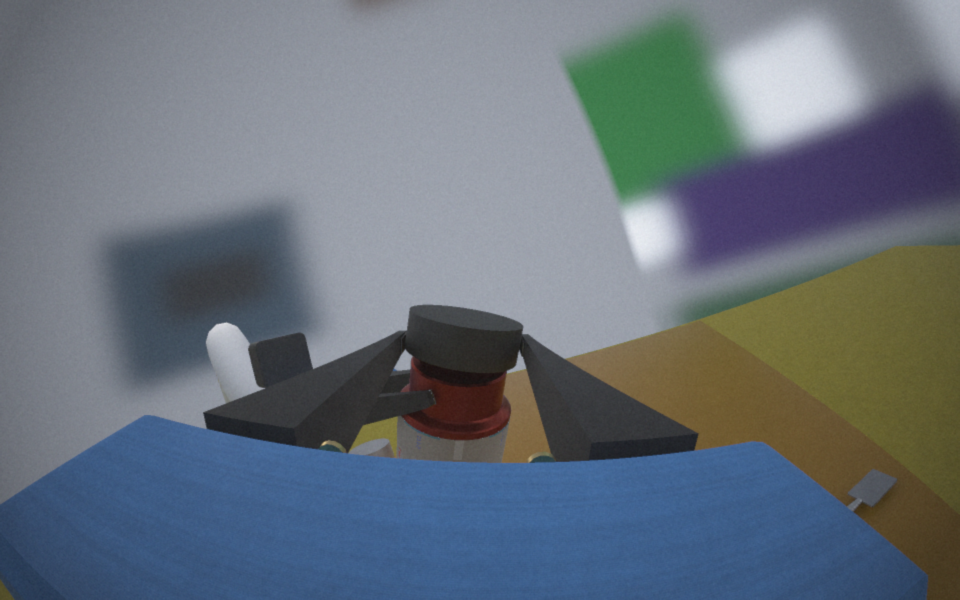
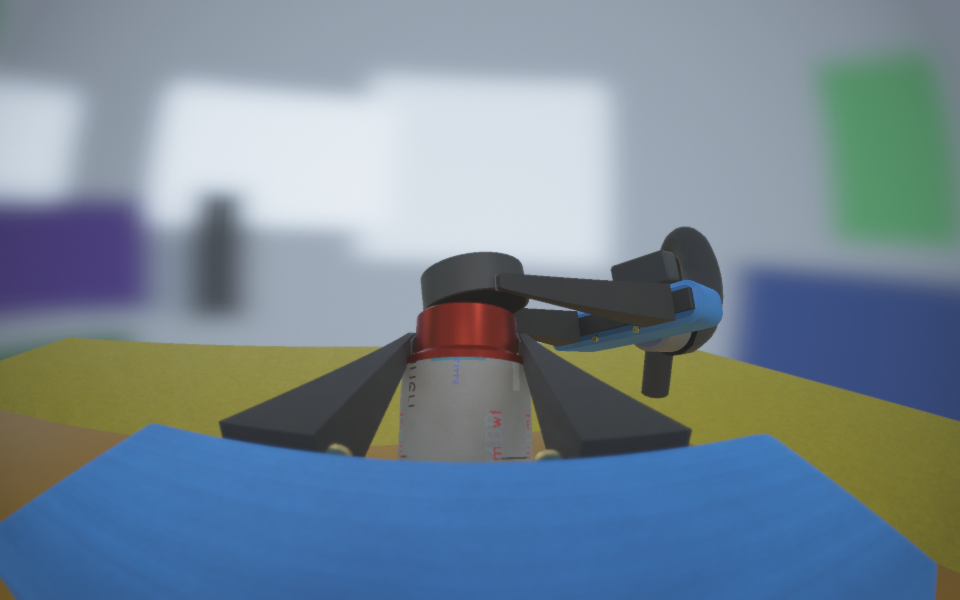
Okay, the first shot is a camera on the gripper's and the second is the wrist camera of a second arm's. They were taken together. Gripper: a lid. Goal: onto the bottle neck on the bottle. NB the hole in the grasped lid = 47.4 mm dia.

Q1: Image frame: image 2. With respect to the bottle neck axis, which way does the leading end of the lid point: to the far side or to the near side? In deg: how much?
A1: 3° to the far side
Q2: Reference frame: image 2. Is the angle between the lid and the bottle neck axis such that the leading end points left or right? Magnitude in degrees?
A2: 8° right
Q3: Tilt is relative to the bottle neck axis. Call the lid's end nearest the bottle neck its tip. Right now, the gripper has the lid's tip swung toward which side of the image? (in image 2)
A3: Right
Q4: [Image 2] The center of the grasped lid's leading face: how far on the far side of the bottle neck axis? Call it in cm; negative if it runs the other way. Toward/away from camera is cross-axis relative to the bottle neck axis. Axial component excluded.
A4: 0.4
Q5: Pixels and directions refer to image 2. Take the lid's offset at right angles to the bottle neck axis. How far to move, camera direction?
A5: 4 mm toward the camera.
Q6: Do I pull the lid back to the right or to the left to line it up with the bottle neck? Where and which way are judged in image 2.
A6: left
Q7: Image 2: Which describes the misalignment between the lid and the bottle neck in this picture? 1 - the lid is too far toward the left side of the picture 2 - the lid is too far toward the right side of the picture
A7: 2
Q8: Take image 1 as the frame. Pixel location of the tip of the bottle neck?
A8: (459, 362)
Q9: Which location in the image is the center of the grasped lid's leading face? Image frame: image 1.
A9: (460, 354)
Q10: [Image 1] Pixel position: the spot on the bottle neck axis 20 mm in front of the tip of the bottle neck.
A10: (463, 322)
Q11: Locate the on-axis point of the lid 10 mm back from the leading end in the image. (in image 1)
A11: (464, 332)
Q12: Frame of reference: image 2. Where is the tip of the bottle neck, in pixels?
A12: (466, 320)
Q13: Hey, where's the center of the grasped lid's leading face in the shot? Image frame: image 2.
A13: (476, 309)
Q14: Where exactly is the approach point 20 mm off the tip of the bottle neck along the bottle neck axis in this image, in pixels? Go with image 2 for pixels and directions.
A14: (467, 281)
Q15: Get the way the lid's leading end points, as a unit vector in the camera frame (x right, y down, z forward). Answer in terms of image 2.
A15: [0.14, 0.93, -0.34]
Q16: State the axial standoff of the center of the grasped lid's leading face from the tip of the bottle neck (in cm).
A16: 0.7
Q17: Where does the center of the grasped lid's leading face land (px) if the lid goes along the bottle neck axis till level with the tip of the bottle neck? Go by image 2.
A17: (476, 322)
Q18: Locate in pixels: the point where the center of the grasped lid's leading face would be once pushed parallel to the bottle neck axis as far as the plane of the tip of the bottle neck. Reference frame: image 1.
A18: (459, 367)
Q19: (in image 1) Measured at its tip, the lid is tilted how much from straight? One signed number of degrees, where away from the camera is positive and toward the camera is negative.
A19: -8°
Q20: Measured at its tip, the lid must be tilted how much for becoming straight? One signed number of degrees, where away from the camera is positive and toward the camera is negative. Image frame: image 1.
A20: +8°
